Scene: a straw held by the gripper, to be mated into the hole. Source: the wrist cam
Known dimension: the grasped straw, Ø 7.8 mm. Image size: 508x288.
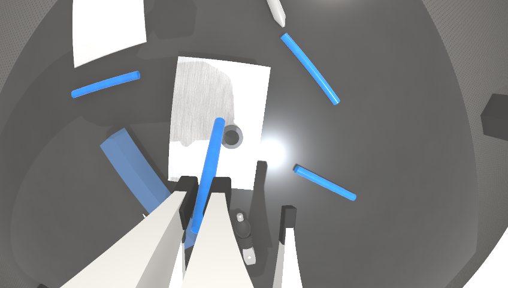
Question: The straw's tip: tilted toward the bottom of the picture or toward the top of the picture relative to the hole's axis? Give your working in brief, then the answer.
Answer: Tip at (219, 122)
50 mm back along its center line: (208, 175)
If it were straight, that would be at (215, 133)
The difference has a component of 44.3 px toward the bottom of the picture
At about 1.88 px/mm, that's 44.3 / 1.88 = 23.6 mm
Its back end leans asin(23.6 / 50) = 28° that way, so its tip points toward the top of the picture
So: Up
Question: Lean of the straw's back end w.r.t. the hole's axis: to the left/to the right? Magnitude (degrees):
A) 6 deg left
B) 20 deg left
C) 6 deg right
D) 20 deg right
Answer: A
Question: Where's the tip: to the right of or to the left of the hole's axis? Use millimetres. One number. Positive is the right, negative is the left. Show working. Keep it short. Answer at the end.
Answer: Tip at (219, 122), hole at (231, 137)
Gap along the axis ≈ 2.0 mm
Pushed straight in, it lands at (220, 121)
Its miss has a component of 11.2 px to the left
Scale that way ≈ 1.38 px/mm
Offset = 11.2 / 1.38 = 8.1 mm
So: -8.1
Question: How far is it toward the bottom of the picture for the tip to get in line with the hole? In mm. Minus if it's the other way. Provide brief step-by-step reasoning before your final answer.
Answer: Tip at (219, 122), hole at (231, 137)
Gap along the axis ≈ 2.0 mm
Pushed straight in, it lands at (220, 121)
Its miss has a component of 16.4 px toward the top of the picture
Scale that way ≈ 1.37 px/mm
Offset = 16.4 / 1.37 = 12.0 mm
So: +12.0
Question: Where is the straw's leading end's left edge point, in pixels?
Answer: (214, 121)
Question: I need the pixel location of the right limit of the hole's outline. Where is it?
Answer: (239, 137)
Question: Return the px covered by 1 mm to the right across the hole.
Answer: 1.4
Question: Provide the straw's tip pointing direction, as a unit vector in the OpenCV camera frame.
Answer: [0.01, -0.65, 0.76]
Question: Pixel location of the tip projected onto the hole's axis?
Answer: (231, 138)
